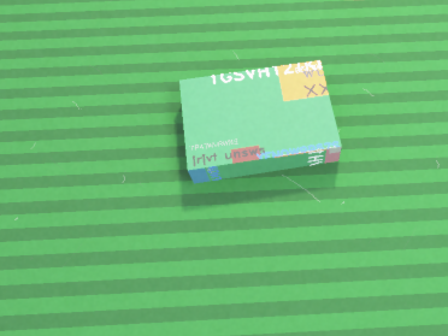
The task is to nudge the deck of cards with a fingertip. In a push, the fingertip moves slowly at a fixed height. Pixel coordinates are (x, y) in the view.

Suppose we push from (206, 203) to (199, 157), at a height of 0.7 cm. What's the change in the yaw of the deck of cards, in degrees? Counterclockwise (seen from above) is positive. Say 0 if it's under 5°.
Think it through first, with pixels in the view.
In the view, it goes mostly up.
The center of mass is at (258, 120).
The push's line passes left of the center of mass.
Pushing up, left of the center of mass, turns it clockwise.
Answer: -18
